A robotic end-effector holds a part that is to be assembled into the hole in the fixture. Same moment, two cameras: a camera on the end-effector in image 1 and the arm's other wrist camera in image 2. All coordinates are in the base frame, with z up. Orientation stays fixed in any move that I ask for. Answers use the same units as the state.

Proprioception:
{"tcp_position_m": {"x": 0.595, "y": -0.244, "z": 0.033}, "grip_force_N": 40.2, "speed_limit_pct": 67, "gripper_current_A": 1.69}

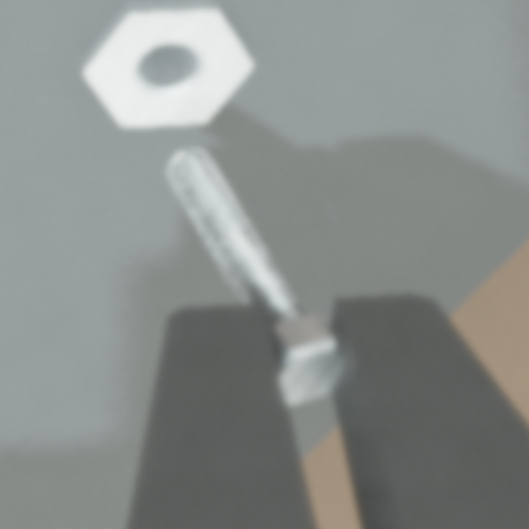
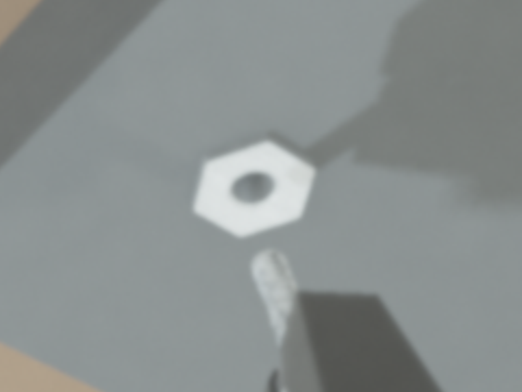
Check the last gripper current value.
1.69 A
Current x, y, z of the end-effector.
{"x": 0.595, "y": -0.244, "z": 0.033}
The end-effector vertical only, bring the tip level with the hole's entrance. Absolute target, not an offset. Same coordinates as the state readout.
{"x": 0.595, "y": -0.244, "z": 0.023}
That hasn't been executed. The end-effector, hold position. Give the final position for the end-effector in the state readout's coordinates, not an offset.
{"x": 0.595, "y": -0.244, "z": 0.033}
